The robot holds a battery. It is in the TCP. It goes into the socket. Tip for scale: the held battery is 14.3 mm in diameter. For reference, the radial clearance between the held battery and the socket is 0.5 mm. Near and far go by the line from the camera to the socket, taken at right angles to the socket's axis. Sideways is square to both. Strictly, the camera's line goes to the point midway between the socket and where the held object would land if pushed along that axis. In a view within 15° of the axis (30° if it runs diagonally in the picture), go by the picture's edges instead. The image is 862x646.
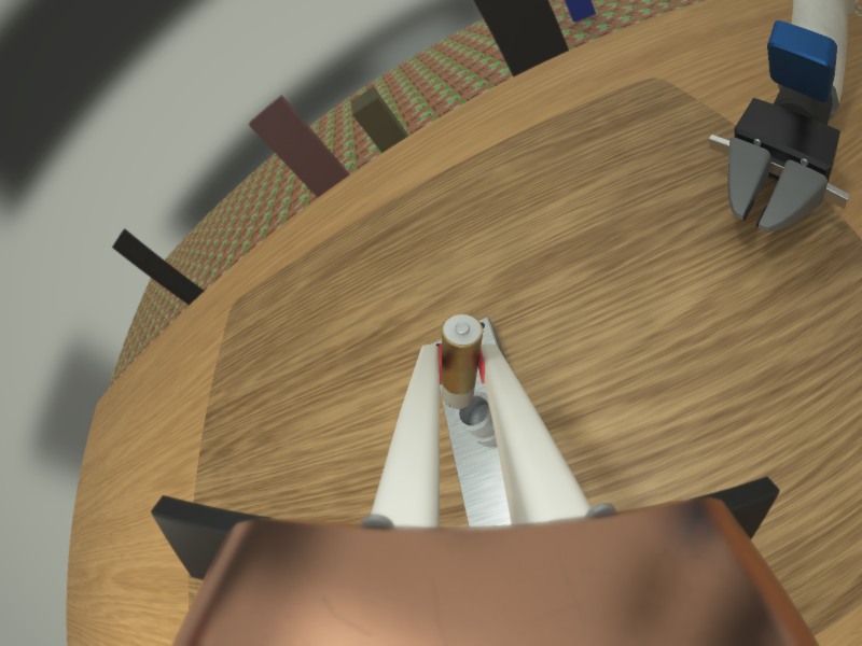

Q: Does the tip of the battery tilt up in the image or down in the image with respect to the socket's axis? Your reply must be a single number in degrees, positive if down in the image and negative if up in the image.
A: 22
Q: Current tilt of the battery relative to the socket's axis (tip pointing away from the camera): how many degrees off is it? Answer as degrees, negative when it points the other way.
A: 18
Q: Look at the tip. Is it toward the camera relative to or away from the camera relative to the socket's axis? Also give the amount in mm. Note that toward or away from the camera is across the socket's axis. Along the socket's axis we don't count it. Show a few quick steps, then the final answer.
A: Tip at (457,395), socket at (473,410)
Gap along the axis ≈ 14.8 mm
Pushed straight in, it lands at (471,405)
Its miss has a component of 4.9 px away from the camera
Scale that way ≈ 1.77 px/mm
Offset = 4.9 / 1.77 = 2.8 mm
So: 2.8 mm away
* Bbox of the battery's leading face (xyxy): [441, 381, 473, 409]
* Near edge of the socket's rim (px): (484,419)
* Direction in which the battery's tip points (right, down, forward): [0.02, 0.62, 0.78]
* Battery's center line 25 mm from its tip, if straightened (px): (430,372)
